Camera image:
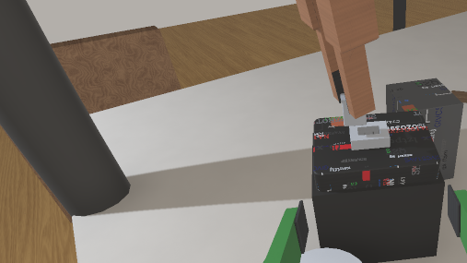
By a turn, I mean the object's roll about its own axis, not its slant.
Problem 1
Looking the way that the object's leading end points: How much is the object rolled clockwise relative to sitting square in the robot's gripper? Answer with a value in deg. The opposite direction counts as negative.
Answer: 25
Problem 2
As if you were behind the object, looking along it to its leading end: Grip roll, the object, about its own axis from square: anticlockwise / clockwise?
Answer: Clockwise
